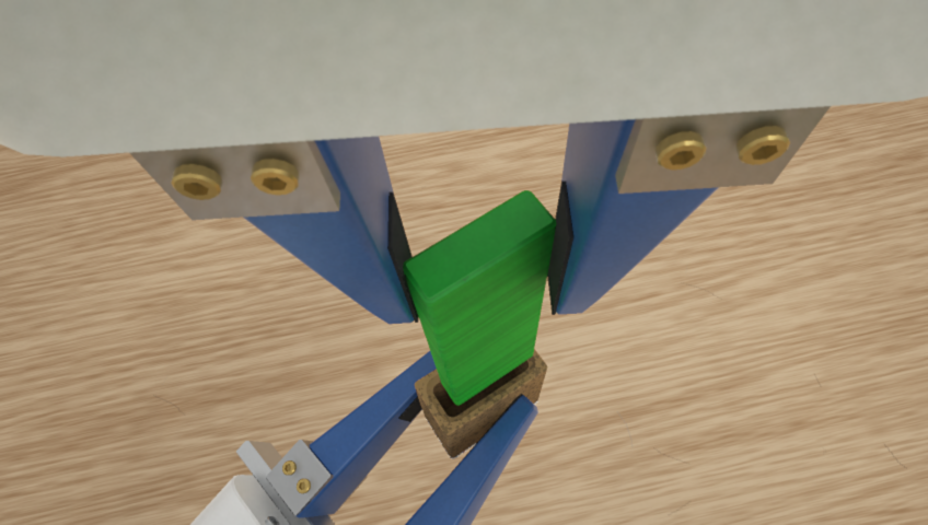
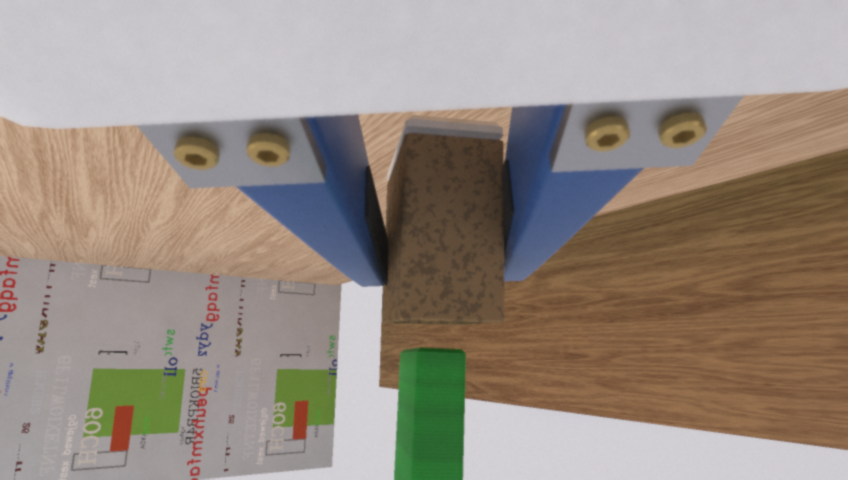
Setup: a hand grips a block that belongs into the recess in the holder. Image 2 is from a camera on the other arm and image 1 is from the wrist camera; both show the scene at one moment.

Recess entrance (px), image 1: (481, 375)
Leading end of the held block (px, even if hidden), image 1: (487, 367)
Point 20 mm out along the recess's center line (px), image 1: (481, 353)
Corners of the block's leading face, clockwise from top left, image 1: (443, 381), (515, 333), (531, 354), (457, 403)
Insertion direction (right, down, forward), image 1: [0.03, 0.49, 0.87]
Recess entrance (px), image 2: (434, 322)
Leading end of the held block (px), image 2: (429, 349)
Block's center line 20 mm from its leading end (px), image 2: (426, 445)
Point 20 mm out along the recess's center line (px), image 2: (433, 418)
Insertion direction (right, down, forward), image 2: [0.02, -0.98, 0.17]
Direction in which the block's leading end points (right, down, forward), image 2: [0.04, -0.97, 0.23]
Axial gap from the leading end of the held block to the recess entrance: 0.0058 m
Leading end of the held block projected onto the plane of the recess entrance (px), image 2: (430, 322)
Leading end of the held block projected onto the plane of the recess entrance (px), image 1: (487, 373)
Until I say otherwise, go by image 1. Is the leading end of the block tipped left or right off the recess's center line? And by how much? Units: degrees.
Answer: Right, 1°
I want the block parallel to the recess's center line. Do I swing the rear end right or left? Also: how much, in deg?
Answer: Right, 1°
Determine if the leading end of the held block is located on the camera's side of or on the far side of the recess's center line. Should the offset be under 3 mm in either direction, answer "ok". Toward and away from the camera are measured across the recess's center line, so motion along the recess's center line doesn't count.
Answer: ok
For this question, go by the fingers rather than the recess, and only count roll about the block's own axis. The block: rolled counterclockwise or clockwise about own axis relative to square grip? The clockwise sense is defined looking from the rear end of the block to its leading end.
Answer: Counterclockwise
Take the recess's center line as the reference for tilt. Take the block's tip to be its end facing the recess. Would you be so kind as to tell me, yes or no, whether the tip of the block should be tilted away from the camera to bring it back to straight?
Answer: No
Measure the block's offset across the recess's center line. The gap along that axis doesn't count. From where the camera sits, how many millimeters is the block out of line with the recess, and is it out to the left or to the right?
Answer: 2.0 mm, to the right
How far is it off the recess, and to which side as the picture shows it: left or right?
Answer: 2.0 mm to the right
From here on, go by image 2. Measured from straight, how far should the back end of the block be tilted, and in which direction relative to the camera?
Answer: 3°, away from the camera
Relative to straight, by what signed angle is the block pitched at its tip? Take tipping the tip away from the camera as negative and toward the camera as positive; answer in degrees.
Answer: -3°
